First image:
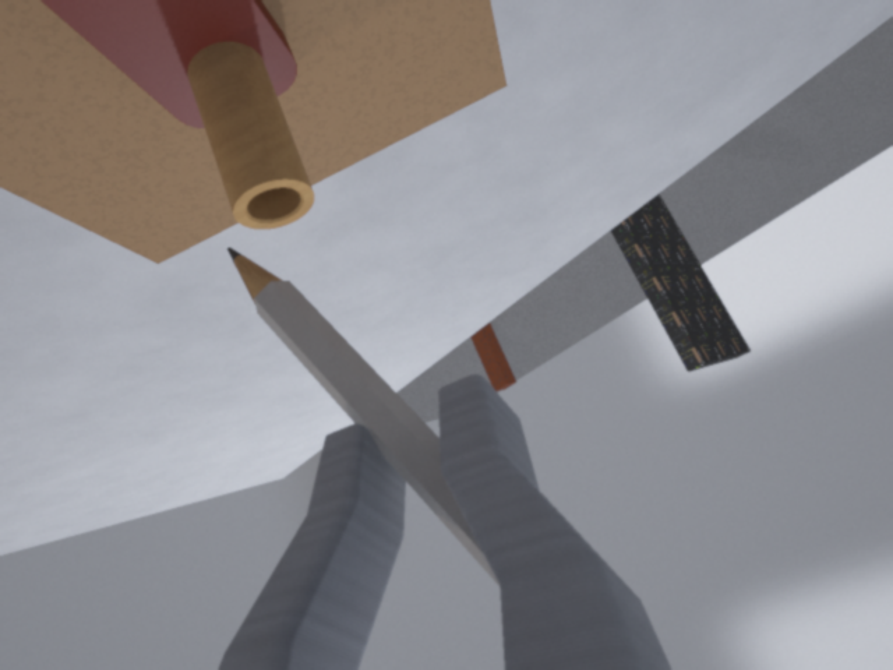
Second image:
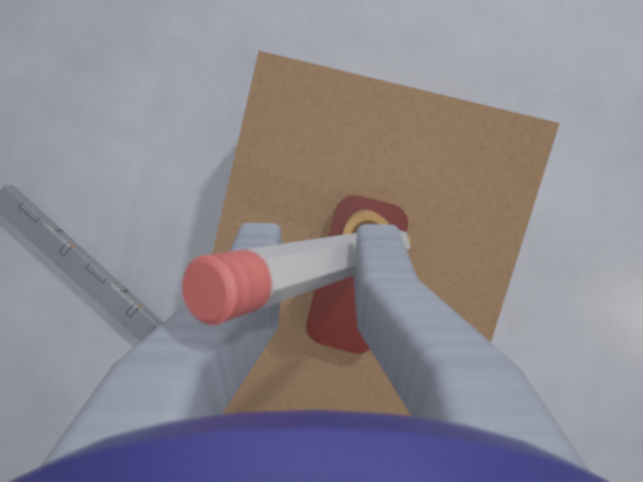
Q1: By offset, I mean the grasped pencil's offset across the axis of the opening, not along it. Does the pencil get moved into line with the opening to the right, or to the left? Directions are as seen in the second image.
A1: left

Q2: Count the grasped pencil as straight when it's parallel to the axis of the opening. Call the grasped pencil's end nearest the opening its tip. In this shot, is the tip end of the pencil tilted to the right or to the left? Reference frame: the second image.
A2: It's tilted to the right.
